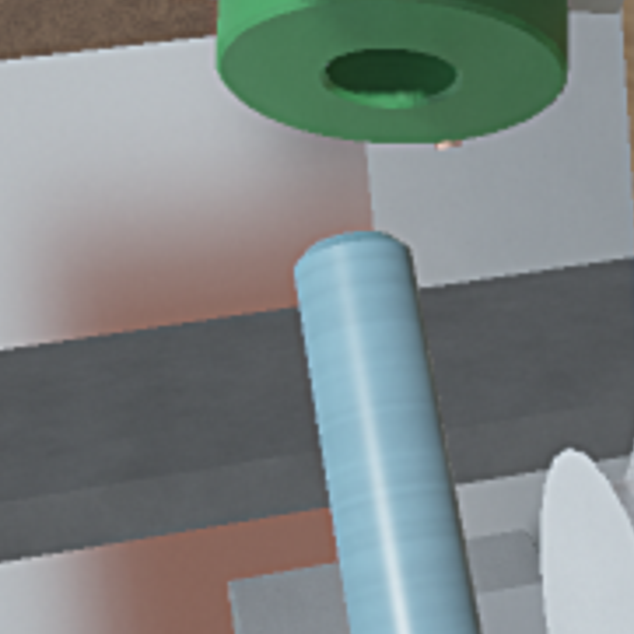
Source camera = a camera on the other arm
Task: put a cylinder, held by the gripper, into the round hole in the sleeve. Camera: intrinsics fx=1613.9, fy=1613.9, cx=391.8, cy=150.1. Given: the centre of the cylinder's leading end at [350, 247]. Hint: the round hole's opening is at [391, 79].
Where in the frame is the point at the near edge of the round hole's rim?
[393, 51]
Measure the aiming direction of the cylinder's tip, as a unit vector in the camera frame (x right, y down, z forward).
[-0.17, -0.91, 0.37]
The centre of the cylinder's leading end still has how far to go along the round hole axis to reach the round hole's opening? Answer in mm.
9.8 mm
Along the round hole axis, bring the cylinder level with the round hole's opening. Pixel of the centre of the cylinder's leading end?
[357, 112]
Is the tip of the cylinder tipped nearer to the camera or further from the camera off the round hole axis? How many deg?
0 deg
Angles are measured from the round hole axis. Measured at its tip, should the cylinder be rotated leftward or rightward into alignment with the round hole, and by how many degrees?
Rightward, 12°
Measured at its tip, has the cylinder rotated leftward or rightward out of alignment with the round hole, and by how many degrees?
Leftward, 12°
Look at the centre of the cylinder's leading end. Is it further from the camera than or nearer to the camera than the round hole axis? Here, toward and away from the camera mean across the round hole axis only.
further
